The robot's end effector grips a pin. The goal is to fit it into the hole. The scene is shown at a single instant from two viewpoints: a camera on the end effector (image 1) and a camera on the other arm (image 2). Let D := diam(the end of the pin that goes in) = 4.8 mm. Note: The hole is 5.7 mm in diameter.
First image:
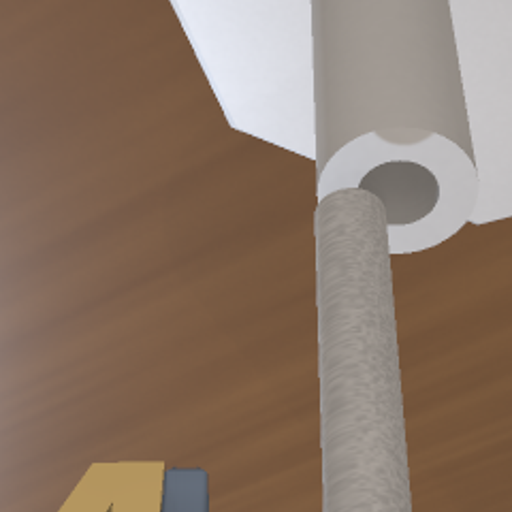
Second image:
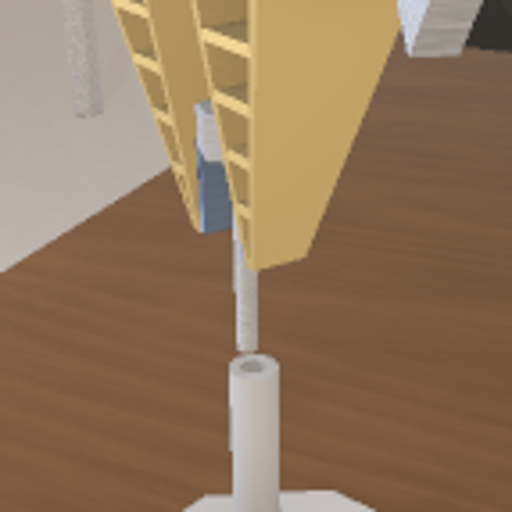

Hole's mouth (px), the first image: (398, 193)
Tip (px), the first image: (350, 216)
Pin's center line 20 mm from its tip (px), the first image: (364, 452)
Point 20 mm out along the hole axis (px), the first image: (420, 417)
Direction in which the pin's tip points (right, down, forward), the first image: [-0.07, -0.78, 0.63]
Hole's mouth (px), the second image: (253, 366)
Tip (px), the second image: (247, 347)
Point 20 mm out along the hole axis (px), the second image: (251, 286)
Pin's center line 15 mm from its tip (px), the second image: (246, 287)
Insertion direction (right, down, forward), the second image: [0.09, 0.86, 0.51]
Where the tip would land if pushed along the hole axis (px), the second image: (248, 359)
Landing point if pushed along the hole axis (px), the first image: (348, 185)

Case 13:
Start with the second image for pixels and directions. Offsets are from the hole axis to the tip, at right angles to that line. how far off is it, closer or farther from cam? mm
farther, 3.3 mm
